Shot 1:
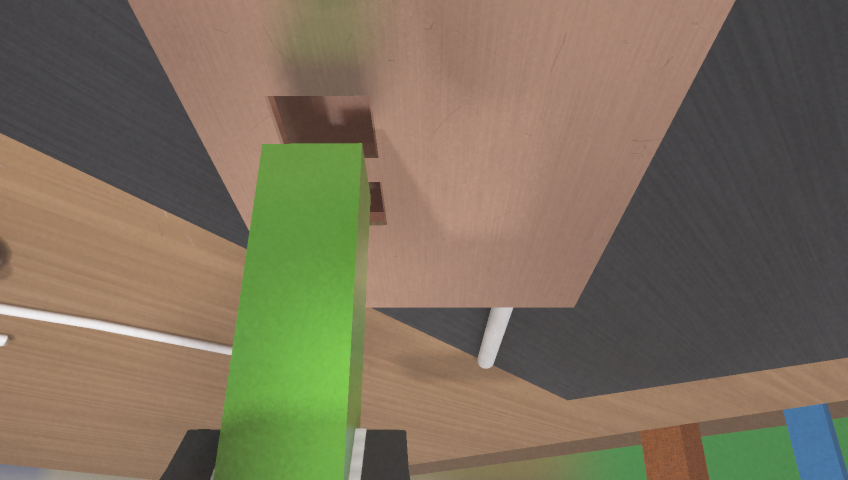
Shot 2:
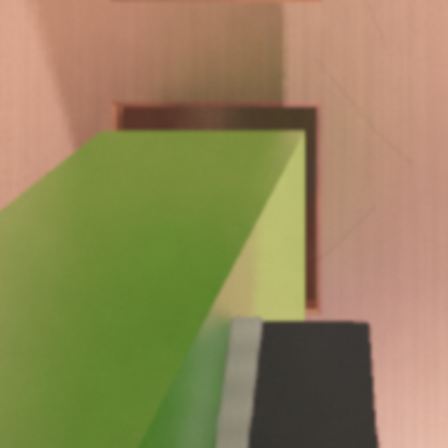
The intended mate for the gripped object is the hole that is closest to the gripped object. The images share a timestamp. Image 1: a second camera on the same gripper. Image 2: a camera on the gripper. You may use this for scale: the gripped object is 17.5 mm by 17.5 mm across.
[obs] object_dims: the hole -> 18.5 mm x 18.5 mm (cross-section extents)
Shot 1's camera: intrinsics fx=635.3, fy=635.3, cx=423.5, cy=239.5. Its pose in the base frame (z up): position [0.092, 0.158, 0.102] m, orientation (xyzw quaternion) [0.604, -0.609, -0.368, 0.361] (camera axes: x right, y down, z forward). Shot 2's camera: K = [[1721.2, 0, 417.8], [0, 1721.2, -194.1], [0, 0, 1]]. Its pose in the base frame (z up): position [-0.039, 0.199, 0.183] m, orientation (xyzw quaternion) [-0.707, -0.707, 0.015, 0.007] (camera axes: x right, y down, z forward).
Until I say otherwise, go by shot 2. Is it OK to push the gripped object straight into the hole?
Yes. It's lined up and straight, so guide it straight in.
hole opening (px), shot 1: [325, 129]
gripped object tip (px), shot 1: [319, 171]
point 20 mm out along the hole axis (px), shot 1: [316, 218]
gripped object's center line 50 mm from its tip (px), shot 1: [294, 448]
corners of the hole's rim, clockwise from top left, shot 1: [267, 97], [368, 97], [376, 156], [287, 157]
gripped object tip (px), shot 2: [202, 233]
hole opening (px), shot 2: [215, 208]
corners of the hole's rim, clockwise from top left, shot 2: [115, 107], [316, 107], [316, 310], [114, 309]
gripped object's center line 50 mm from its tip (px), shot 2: [77, 424]
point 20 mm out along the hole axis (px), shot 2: [183, 259]
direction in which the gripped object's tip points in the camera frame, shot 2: [0.02, 0.03, 1.00]
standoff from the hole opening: 10.0 mm
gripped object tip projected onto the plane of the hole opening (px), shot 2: [217, 209]
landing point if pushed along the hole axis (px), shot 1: [324, 128]
